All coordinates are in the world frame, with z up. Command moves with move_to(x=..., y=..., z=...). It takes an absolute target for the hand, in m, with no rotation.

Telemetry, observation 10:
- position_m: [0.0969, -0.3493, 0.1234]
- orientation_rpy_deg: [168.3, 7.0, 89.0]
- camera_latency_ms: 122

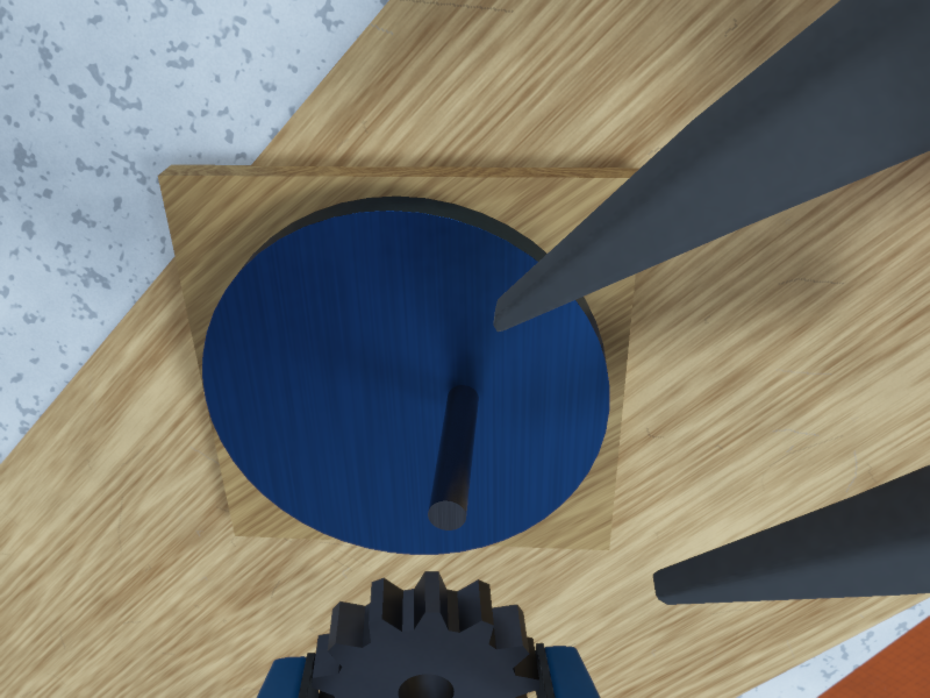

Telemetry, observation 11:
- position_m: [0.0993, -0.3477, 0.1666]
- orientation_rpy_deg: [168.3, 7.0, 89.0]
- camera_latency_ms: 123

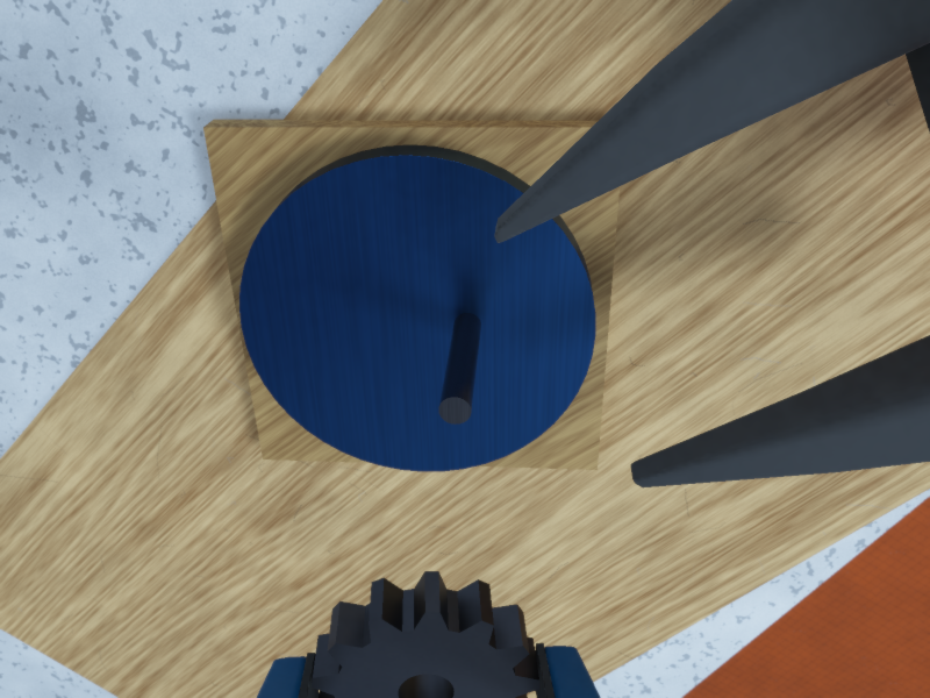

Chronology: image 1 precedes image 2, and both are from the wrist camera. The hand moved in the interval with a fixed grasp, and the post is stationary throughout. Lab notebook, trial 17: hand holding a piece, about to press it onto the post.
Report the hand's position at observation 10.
[0.0969, -0.3493, 0.1234]
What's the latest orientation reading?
[168.3, 7.0, 89.0]
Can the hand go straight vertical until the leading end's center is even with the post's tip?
move_to(x=0.0993, y=-0.3477, z=0.0781)
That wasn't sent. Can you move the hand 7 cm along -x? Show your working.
Now at [0.0993, -0.3477, 0.1666]
Move by [-0.0700, 0.0000, 0.0000]
x: 0.0993 - 0.0700 = 0.0293
y: -0.3477 + 0.0000 = -0.3477
z: 0.1666 + 0.0000 = 0.1666
Answer: move_to(x=0.0293, y=-0.3477, z=0.1666)
